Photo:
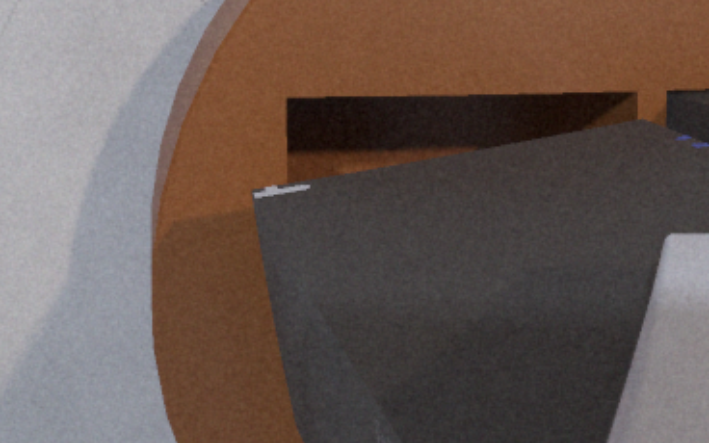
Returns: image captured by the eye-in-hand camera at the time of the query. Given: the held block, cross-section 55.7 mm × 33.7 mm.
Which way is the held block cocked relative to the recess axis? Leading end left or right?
left

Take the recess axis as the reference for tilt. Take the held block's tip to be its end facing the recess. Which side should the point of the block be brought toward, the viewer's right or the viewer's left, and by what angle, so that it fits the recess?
The viewer's right, 3°

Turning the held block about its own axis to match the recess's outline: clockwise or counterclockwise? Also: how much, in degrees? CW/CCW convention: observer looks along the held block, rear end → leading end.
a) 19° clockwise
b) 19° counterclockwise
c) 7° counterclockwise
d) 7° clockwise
d

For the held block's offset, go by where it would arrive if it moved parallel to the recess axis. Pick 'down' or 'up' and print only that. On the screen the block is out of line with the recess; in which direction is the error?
down

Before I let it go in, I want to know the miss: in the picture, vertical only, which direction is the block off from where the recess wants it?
Down

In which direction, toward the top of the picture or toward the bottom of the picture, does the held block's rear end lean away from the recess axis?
down

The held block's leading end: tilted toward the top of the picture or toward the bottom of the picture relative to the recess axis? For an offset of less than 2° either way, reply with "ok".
up

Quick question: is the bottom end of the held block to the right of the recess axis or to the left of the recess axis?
left

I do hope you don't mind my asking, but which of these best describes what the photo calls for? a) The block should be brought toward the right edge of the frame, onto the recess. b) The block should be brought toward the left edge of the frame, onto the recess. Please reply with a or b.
a

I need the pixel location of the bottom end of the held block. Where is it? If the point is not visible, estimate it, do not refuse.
[471, 270]

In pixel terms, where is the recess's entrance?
[471, 208]

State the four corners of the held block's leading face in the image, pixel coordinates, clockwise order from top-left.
[255, 192], [637, 122], [647, 325], [298, 420]

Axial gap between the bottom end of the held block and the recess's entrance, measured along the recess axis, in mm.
20.3 mm

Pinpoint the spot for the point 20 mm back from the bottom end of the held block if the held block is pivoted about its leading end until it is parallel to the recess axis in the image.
[524, 318]

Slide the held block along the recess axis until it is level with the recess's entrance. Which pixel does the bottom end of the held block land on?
[430, 232]

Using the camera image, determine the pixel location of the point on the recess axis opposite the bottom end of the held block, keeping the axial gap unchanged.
[517, 241]

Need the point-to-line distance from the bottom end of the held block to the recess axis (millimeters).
7.7
